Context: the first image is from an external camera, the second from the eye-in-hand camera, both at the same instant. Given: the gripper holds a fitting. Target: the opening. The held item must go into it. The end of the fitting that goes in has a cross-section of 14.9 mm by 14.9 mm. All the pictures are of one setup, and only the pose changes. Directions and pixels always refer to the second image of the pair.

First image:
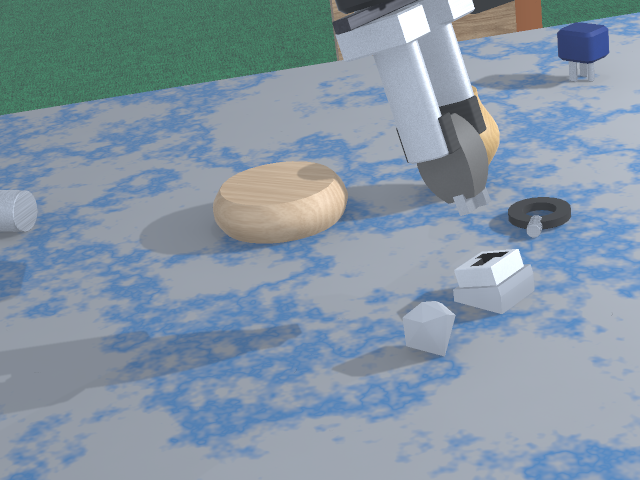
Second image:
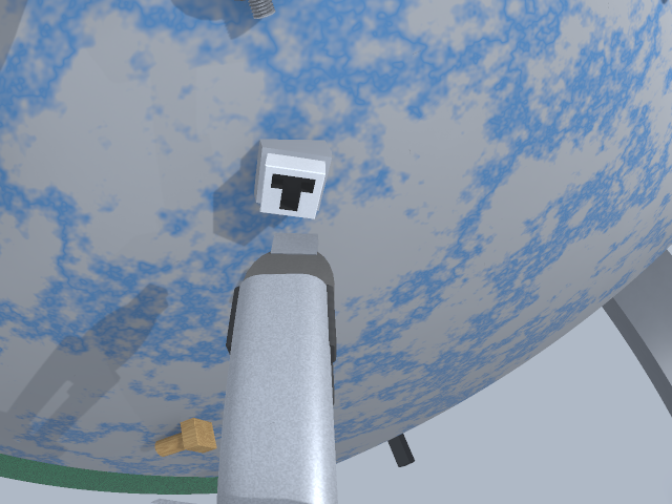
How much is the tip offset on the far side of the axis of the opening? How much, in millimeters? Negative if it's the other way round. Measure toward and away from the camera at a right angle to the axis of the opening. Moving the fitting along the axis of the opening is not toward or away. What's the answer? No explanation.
+4

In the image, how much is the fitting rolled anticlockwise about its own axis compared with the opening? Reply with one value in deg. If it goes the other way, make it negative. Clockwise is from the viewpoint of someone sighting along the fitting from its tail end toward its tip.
+11

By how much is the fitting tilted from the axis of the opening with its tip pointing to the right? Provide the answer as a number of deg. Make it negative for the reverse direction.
+4

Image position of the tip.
(297, 248)

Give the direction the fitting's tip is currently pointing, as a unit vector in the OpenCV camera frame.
[0.02, -0.71, 0.71]

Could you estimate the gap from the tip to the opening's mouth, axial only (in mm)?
27 mm

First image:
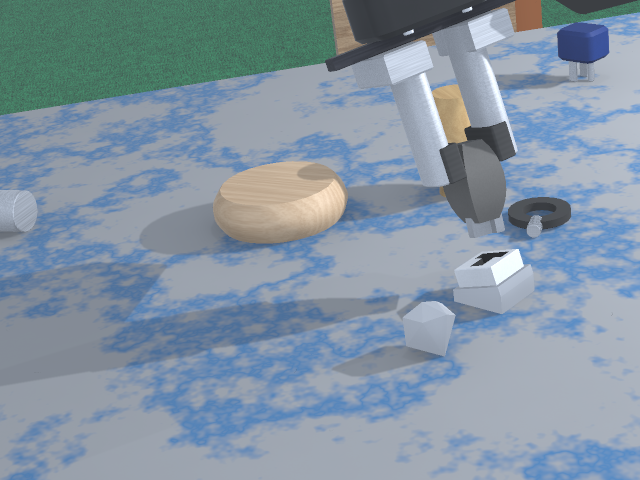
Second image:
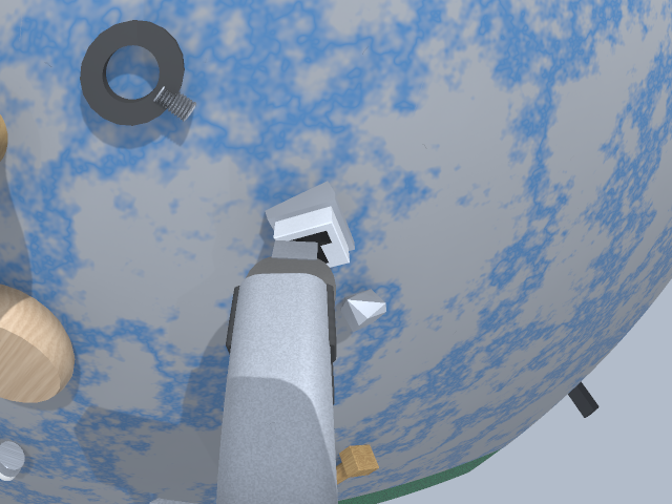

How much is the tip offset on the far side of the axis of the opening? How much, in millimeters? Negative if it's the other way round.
-7

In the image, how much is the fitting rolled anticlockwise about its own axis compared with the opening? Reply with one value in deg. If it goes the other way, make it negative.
-22

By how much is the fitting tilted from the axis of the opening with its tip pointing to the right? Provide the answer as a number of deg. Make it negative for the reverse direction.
+3

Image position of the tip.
(296, 257)

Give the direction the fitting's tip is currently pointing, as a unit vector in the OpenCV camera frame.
[0.00, -0.61, 0.79]

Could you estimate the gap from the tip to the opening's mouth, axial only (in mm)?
10 mm

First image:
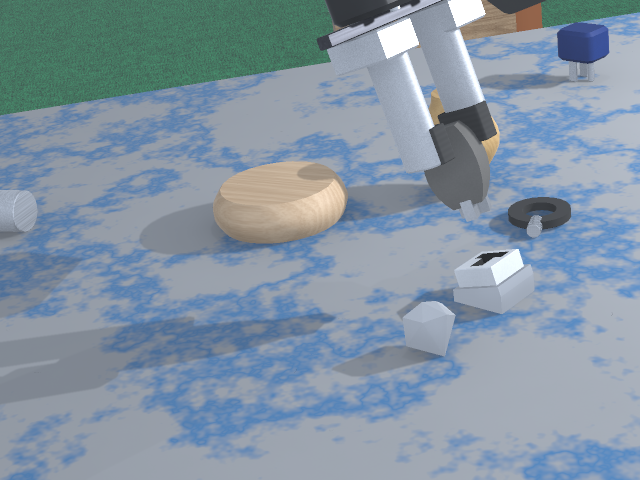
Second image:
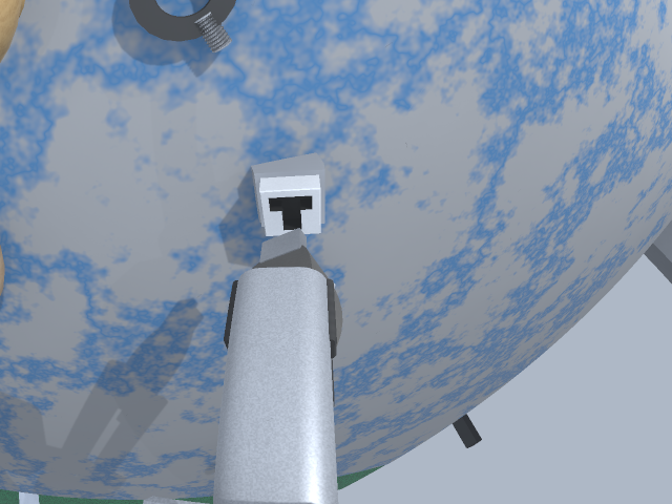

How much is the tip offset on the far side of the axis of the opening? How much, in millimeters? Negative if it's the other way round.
-2

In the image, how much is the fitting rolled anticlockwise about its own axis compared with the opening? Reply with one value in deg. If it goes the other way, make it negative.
+25

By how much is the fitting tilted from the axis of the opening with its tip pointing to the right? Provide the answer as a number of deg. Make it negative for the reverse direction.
+3

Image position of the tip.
(291, 248)

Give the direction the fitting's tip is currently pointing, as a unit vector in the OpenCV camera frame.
[-0.05, -0.71, 0.71]

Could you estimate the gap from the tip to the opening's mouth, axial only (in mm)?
22 mm

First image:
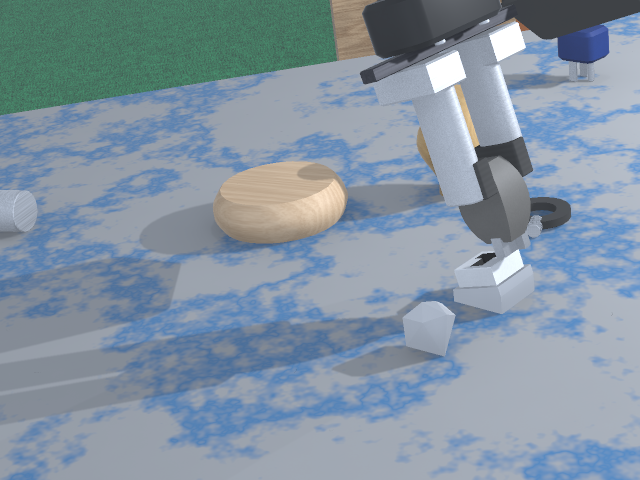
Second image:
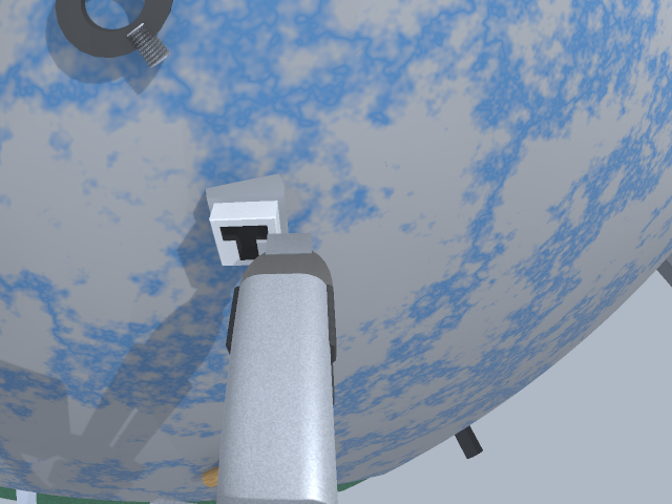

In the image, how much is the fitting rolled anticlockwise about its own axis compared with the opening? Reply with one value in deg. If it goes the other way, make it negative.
0

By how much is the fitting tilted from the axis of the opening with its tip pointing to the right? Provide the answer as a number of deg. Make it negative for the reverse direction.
0

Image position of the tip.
(290, 248)

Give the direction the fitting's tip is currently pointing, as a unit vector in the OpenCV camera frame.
[-0.05, -0.71, 0.70]

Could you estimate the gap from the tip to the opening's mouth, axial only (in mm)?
3 mm

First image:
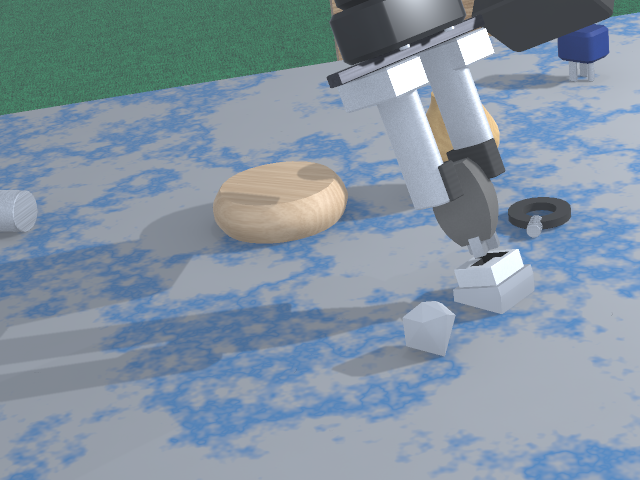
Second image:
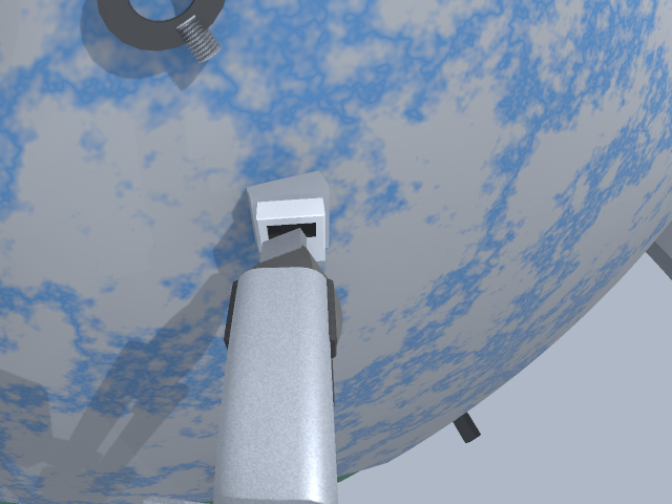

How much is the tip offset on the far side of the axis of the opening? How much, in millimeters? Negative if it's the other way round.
0

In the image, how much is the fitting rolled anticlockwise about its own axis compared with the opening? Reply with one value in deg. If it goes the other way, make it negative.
+25

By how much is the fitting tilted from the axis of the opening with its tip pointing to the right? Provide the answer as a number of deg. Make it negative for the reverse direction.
+4

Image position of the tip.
(291, 248)

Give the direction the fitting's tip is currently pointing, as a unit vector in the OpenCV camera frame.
[-0.05, -0.71, 0.70]

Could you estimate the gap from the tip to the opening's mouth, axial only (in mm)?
3 mm
